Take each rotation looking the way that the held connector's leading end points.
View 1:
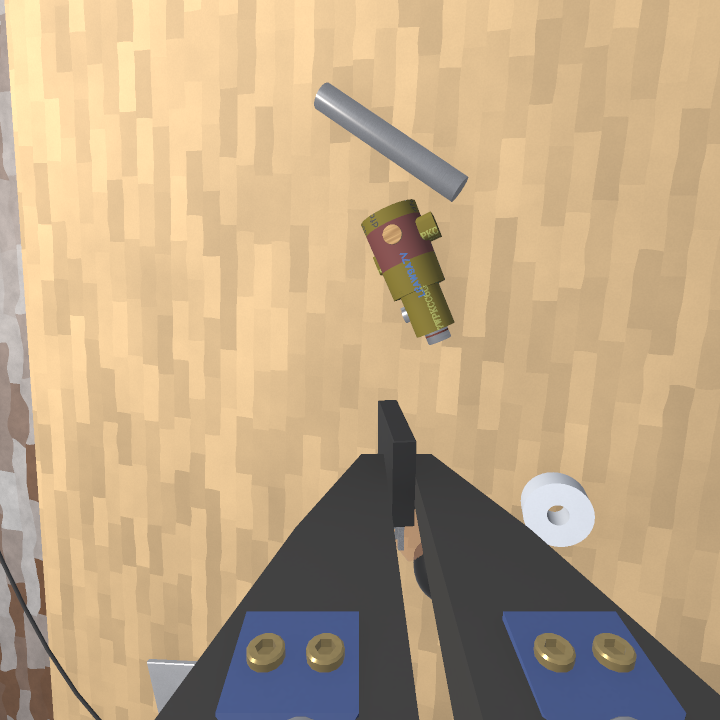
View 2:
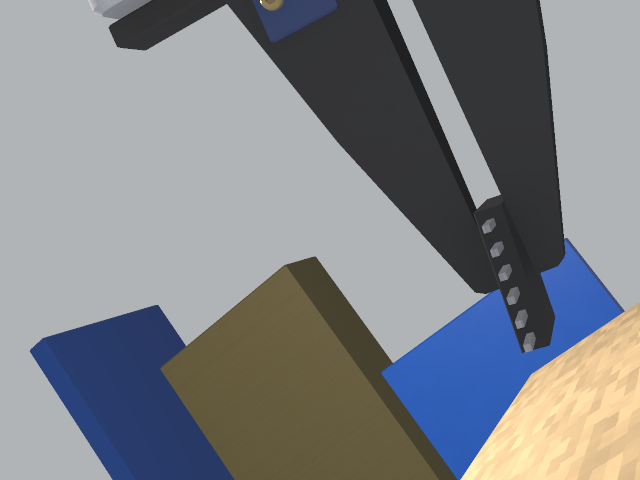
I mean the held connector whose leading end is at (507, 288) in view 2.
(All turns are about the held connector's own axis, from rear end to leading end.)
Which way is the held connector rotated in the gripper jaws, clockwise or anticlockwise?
Anticlockwise
